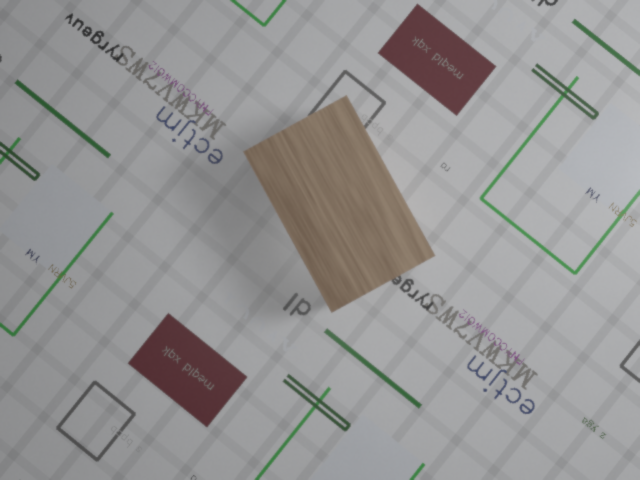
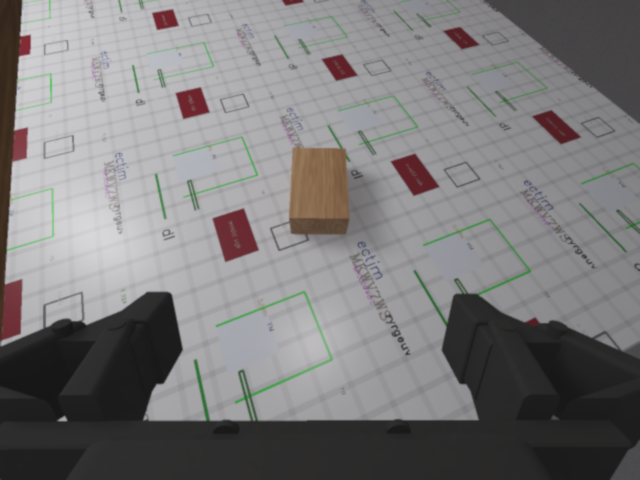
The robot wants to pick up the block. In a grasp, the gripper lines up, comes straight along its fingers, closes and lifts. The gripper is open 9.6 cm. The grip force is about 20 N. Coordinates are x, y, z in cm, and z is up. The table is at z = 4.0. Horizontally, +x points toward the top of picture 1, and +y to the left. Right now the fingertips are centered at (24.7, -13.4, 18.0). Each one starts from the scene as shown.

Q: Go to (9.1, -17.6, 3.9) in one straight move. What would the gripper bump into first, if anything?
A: The block

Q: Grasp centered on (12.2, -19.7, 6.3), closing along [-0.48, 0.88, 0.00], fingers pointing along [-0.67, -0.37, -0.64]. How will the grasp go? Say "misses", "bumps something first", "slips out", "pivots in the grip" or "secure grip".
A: secure grip

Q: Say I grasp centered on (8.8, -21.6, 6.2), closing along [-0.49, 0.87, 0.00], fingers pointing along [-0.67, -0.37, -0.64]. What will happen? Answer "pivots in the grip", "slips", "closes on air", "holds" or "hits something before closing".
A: holds

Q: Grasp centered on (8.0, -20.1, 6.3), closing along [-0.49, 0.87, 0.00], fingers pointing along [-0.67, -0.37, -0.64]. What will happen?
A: It's held firmly, and lifts cleanly.

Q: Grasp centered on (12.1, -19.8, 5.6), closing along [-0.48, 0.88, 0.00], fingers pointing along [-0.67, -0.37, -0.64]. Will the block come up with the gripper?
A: Yes.

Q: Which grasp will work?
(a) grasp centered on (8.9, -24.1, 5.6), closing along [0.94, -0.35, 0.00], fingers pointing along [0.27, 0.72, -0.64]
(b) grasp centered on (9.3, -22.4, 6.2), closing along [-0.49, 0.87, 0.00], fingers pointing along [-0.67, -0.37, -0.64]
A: (b)

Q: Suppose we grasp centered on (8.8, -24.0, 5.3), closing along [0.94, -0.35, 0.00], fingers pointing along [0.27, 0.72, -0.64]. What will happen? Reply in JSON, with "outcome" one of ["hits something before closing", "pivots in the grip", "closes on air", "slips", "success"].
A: {"outcome": "slips"}

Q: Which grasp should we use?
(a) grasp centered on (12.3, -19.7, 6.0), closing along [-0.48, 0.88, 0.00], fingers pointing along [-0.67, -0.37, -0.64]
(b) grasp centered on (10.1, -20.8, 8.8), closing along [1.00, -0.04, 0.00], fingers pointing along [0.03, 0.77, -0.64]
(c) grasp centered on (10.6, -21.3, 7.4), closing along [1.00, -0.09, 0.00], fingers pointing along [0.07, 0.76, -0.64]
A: (a)

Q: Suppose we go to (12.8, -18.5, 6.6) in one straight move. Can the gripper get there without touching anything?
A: Yes
